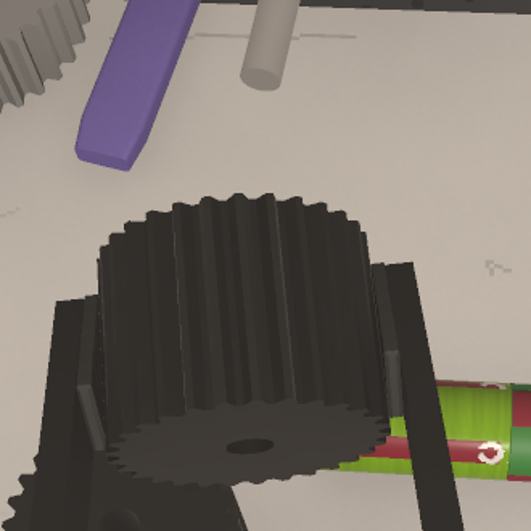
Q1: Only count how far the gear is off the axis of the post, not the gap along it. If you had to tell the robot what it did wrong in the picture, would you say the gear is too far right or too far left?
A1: I'd say it's too far right.
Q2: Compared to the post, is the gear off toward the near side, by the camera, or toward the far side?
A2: Toward the near side, 3.2 mm.
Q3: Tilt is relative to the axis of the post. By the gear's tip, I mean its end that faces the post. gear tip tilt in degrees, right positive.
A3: -16
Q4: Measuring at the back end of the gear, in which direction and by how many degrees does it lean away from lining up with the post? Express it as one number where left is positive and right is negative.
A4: -16°
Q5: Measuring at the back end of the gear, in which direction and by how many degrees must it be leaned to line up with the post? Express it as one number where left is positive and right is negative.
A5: +16°
